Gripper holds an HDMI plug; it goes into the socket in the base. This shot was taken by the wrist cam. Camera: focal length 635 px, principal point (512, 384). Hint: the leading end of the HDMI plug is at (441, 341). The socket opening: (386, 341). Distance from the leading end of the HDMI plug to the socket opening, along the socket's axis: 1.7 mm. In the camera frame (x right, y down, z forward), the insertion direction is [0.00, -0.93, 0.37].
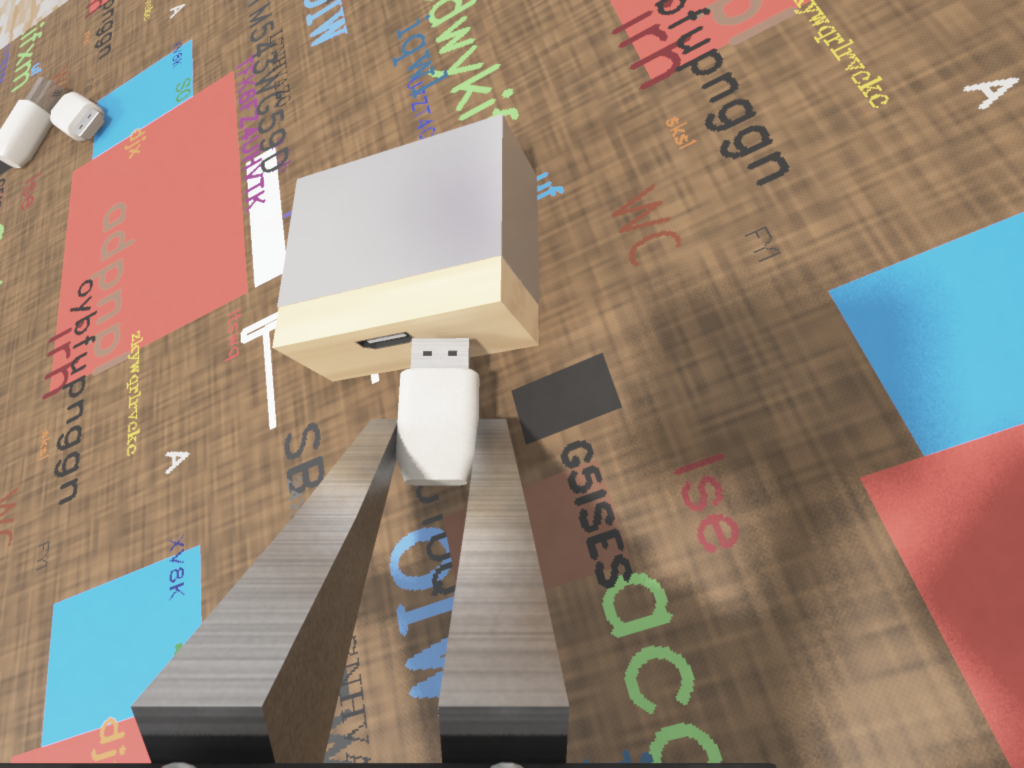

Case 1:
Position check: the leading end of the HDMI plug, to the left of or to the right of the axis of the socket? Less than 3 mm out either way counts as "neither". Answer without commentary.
right
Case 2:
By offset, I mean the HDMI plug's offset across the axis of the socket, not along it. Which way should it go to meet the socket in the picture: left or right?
Left
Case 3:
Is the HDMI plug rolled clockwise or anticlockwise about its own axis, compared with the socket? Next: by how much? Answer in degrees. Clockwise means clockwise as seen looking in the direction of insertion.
22° clockwise
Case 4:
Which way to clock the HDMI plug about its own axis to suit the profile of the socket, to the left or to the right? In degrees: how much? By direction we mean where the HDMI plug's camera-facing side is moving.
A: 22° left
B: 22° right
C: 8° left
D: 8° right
A
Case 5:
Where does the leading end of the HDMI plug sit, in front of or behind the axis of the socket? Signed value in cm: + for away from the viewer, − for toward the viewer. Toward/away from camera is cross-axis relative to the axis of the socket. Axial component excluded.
-0.61
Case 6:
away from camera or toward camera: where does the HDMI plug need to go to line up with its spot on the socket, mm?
away from camera, 6.1 mm
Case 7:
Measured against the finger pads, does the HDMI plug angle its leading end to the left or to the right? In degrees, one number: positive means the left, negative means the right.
0
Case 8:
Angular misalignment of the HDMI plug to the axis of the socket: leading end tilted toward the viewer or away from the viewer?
toward
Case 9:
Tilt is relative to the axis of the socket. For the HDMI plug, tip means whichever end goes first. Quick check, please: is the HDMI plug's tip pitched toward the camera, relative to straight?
Yes
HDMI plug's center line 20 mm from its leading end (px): (438, 417)
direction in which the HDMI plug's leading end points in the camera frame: [0.00, -0.94, 0.34]
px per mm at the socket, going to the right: 4.0
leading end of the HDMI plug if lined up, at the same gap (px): (385, 347)
